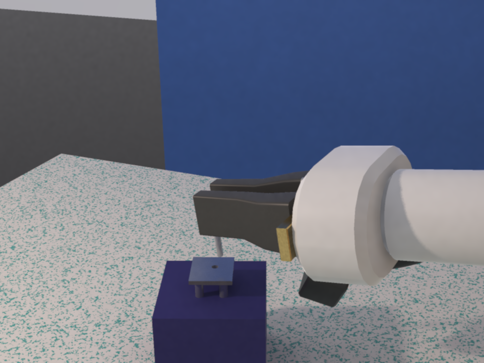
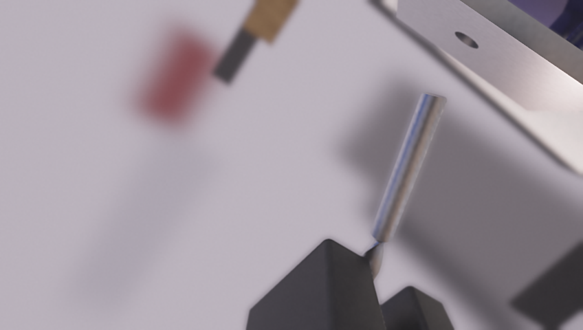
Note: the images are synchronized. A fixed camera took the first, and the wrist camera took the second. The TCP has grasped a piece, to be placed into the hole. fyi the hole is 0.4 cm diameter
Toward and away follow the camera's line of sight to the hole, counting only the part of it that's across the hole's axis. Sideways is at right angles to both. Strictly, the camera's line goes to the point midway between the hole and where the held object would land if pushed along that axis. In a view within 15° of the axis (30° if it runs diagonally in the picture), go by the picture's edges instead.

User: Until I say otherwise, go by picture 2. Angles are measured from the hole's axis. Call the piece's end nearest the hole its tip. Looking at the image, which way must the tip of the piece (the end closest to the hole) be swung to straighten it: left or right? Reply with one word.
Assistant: right
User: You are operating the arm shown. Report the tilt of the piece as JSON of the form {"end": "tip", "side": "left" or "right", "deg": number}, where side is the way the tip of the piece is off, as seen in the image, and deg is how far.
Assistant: {"end": "tip", "side": "left", "deg": 20}
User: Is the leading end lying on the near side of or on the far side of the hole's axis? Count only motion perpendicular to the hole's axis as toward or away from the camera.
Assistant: near side
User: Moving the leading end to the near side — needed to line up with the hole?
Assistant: no
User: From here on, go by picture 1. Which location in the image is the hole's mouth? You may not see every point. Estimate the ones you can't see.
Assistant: [214, 266]
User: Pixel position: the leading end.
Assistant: [220, 255]
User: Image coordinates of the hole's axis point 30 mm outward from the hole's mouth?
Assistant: [213, 221]
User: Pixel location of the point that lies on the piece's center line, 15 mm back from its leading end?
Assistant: [217, 237]
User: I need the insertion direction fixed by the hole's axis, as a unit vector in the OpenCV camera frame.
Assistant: [0.02, 0.92, 0.39]
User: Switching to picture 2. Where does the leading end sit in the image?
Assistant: [435, 93]
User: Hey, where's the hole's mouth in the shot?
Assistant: [466, 40]
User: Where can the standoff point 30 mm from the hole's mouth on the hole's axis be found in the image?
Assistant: [337, 194]
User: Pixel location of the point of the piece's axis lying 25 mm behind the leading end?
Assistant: [377, 245]
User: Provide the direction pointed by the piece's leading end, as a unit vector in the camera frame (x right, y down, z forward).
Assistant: [0.25, -0.92, -0.28]
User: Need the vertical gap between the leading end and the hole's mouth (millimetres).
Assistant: 8.6 mm
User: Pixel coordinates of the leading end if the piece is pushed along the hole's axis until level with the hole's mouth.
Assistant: [480, 40]
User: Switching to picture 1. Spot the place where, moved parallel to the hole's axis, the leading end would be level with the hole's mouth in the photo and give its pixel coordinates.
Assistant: [220, 267]
